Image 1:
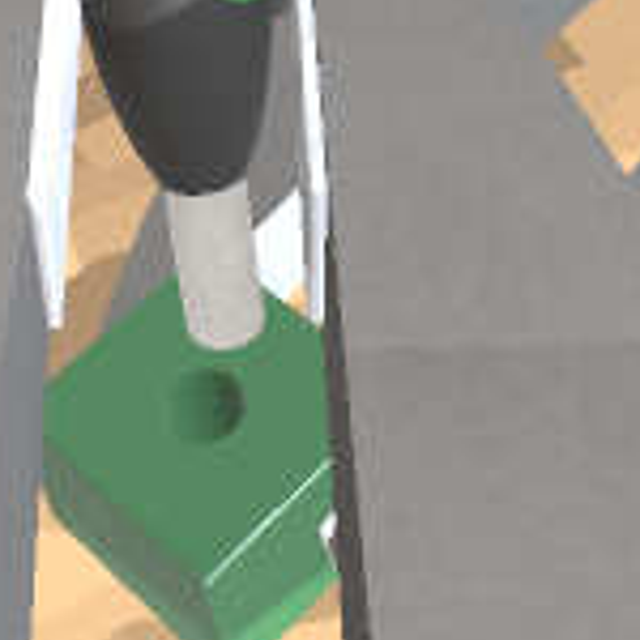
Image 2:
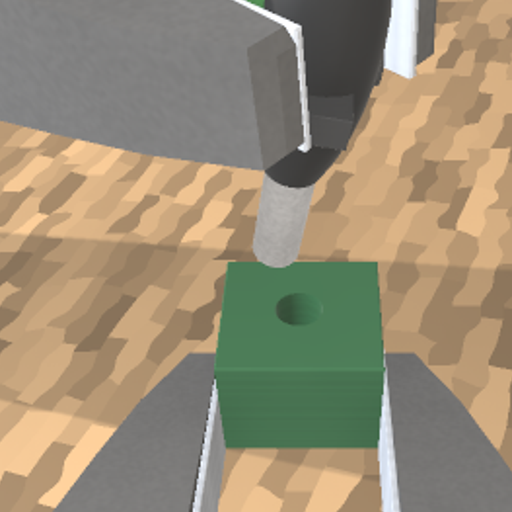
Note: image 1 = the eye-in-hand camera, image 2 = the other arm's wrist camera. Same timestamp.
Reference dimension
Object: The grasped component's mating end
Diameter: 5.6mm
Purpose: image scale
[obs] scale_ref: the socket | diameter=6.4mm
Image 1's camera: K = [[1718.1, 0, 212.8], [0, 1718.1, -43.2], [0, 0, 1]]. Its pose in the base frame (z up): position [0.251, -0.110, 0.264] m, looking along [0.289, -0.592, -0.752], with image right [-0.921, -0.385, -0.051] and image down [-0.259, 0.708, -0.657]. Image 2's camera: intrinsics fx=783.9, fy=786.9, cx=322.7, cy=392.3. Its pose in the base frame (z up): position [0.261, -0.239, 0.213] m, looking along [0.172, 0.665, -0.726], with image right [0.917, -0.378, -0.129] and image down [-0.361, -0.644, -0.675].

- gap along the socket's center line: 11 mm
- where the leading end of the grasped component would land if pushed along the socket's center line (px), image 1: (243, 410)
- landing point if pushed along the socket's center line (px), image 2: (279, 317)
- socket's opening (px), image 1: (204, 405)
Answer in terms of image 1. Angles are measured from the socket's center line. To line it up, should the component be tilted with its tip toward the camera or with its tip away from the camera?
Tilt it 14.5° with its tip away from the camera.
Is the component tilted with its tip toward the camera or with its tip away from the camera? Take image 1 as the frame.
It's tilted 14.5° with its tip toward the camera.
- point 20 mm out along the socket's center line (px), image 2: (295, 177)
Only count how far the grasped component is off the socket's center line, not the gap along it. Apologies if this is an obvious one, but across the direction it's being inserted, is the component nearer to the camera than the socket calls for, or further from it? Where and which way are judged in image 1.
nearer
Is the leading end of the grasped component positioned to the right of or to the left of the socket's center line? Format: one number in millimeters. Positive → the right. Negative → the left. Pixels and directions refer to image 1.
3
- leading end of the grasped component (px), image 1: (226, 324)
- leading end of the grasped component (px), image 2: (275, 250)
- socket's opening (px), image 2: (299, 309)
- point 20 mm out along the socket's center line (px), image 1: (165, 240)
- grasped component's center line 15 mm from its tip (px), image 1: (198, 148)
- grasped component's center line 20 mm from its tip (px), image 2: (302, 115)
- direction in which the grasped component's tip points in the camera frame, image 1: [0.12, 0.88, 0.46]
